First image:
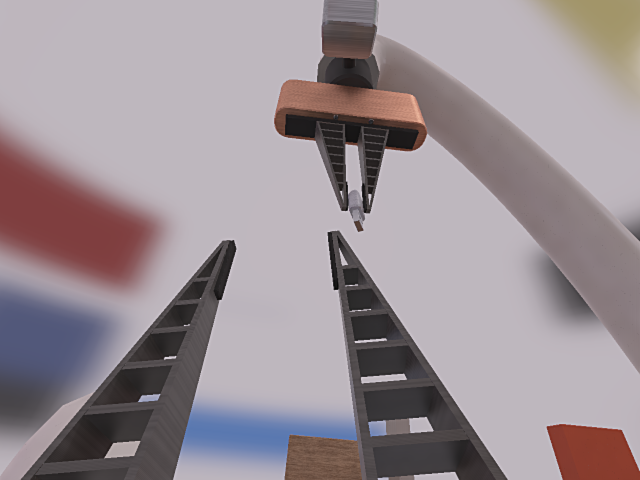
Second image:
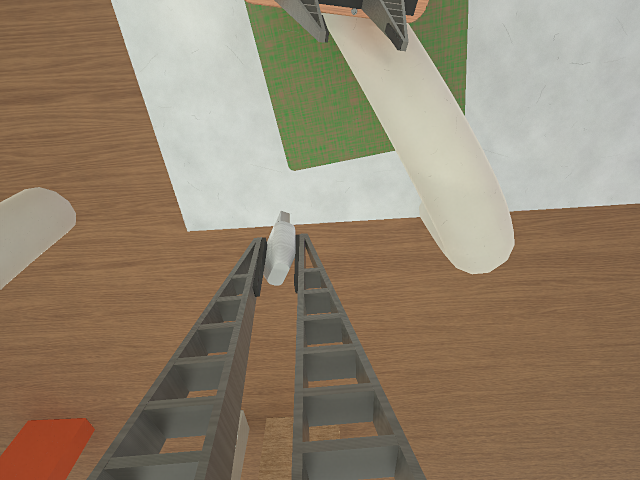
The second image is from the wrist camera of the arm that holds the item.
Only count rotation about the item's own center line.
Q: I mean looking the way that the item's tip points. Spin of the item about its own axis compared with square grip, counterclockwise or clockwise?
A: clockwise
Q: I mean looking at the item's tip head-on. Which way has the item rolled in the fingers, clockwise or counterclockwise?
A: counterclockwise
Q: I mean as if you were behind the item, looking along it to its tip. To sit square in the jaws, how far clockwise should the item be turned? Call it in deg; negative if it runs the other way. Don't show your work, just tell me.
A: -28
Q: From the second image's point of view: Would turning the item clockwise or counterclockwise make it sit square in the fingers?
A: counterclockwise
